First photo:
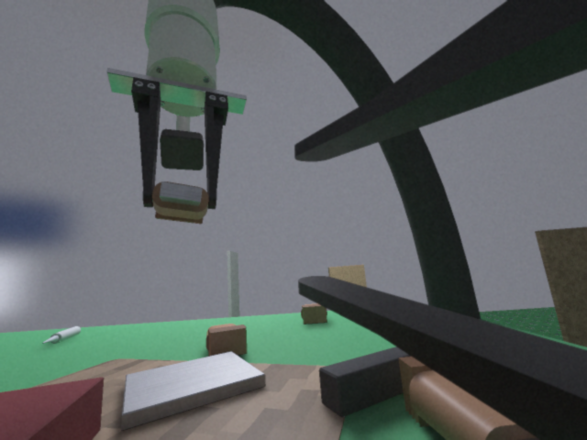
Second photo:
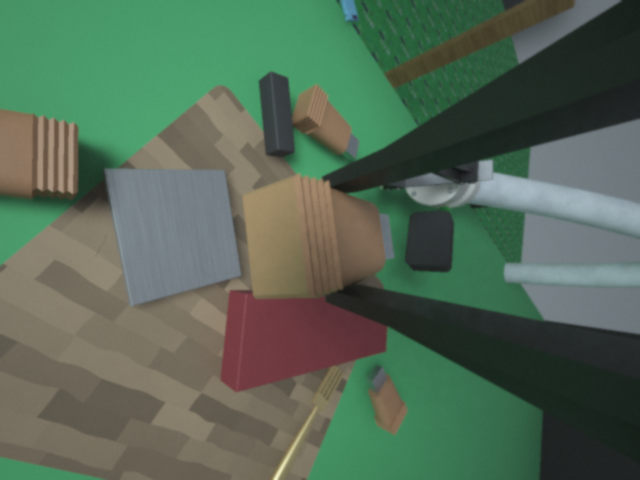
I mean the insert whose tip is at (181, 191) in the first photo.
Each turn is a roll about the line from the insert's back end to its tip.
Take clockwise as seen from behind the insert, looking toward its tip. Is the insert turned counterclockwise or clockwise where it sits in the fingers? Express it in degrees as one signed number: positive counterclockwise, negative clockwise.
7
